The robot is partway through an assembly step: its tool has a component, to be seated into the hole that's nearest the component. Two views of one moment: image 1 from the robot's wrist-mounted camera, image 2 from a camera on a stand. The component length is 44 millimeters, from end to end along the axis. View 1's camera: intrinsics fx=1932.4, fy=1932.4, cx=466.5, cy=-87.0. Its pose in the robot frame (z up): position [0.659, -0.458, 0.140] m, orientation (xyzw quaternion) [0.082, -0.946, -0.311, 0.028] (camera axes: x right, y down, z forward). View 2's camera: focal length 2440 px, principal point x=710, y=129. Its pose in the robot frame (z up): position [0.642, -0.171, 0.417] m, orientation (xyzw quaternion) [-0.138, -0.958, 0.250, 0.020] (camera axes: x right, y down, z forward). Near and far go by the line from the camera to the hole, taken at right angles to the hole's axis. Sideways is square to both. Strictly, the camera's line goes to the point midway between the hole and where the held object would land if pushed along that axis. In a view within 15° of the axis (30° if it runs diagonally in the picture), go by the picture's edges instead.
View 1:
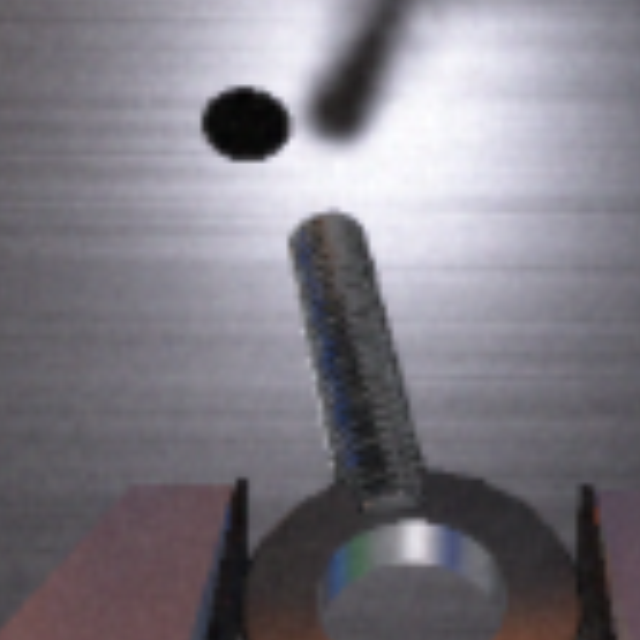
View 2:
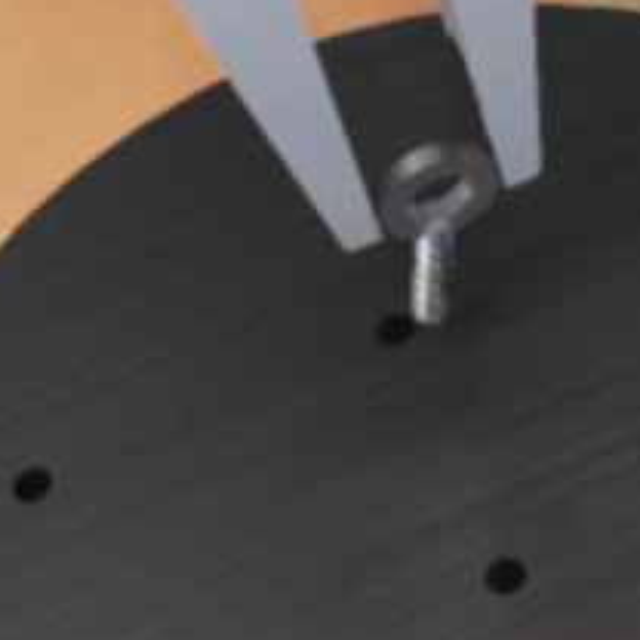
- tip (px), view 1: x=326, y=240
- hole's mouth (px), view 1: x=246, y=125
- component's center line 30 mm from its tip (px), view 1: x=400, y=565
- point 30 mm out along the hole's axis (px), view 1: x=200, y=396
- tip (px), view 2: x=430, y=309
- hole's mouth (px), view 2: x=395, y=329
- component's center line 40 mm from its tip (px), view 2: x=437, y=166
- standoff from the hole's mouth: 8.1 mm
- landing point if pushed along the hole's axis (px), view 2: x=439, y=335
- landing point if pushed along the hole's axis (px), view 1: x=332, y=176
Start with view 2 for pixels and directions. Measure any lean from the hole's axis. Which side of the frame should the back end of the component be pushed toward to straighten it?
Left
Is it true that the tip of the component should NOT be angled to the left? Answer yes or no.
yes
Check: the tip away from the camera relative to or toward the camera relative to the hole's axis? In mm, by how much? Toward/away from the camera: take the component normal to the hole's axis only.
toward, 4.2 mm
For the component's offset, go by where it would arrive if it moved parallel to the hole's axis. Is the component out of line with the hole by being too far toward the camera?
Yes
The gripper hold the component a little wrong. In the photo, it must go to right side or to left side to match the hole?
Left side
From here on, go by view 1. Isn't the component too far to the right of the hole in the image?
Yes
